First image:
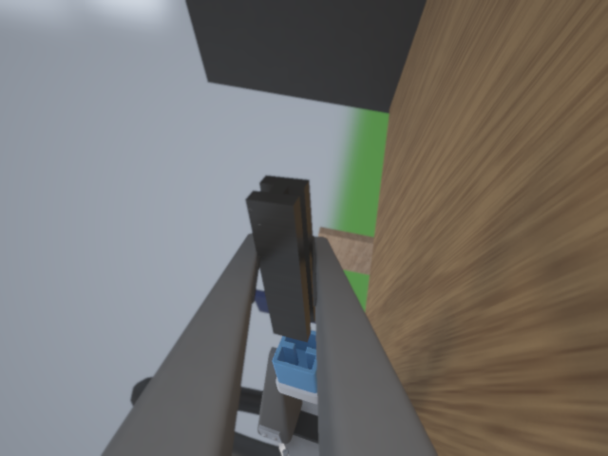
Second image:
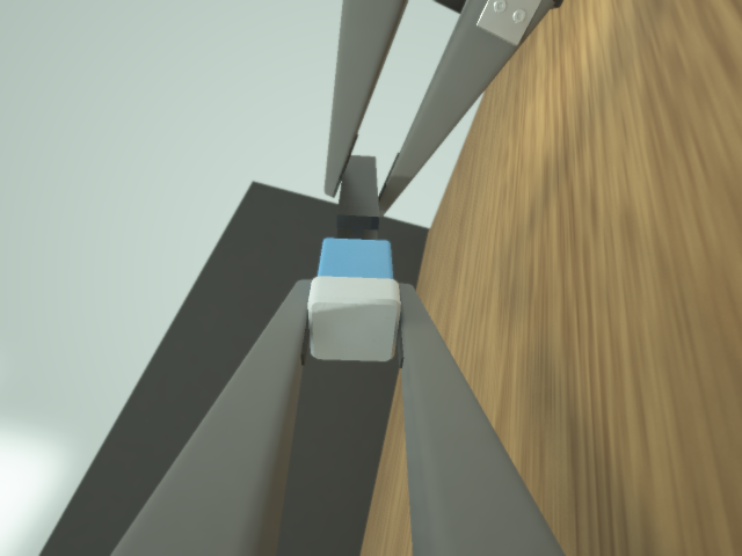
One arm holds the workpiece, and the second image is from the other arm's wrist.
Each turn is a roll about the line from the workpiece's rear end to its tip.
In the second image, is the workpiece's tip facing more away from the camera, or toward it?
Toward
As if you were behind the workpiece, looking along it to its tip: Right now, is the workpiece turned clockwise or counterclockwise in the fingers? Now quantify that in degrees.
Clockwise, 19 degrees
